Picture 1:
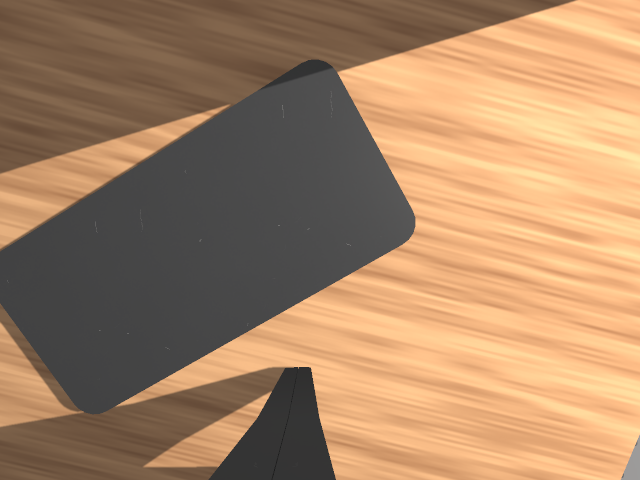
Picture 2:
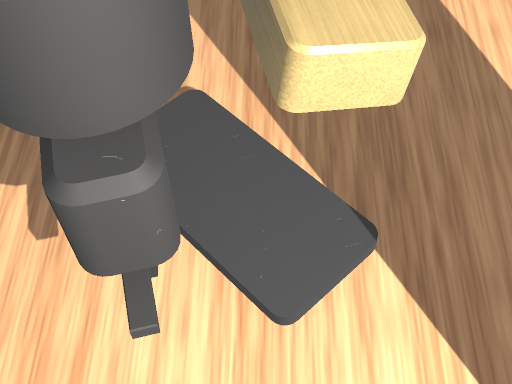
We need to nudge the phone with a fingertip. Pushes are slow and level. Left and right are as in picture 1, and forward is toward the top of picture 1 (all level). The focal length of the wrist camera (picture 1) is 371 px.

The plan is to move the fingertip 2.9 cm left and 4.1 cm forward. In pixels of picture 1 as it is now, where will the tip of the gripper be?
[213, 260]

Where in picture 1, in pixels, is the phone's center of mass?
[200, 248]

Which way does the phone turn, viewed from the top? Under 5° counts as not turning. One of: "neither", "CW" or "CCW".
neither

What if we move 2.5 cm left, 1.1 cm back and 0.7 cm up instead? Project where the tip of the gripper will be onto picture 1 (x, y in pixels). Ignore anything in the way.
[225, 411]

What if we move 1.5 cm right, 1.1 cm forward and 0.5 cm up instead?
[340, 348]

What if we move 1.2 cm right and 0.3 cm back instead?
[330, 378]

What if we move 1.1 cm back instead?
[298, 400]

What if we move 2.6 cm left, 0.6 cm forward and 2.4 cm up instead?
[206, 392]
